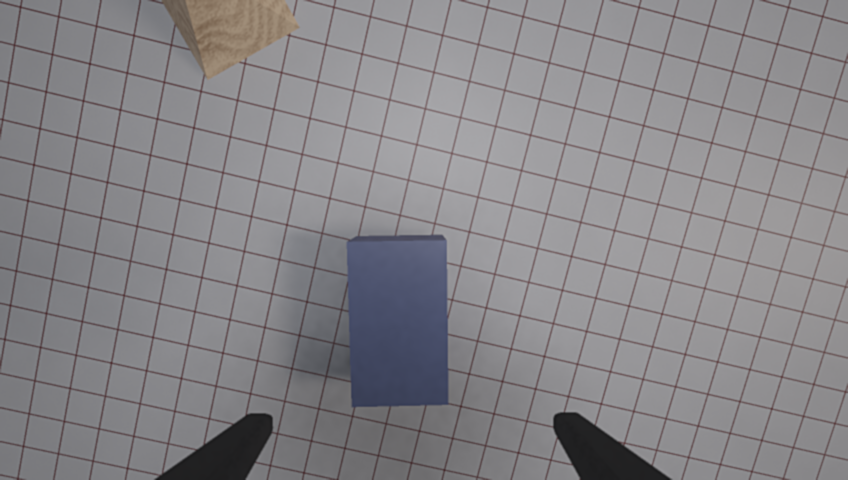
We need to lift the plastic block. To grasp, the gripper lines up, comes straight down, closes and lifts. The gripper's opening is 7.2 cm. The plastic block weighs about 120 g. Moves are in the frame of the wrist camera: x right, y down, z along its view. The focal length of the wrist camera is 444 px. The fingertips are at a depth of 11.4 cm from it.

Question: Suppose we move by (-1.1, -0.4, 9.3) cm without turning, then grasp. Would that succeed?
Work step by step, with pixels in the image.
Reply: Open fingertips: (318, 331) and (472, 331)
Their height above the table: 4.0 cm
Way in: clear.
Between the pads: nothing. They close 0.5 cm short of it.
Answer: No

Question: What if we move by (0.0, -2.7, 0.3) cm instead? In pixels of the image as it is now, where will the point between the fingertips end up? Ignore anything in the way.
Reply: (414, 313)

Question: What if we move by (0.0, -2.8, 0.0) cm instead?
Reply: (414, 313)
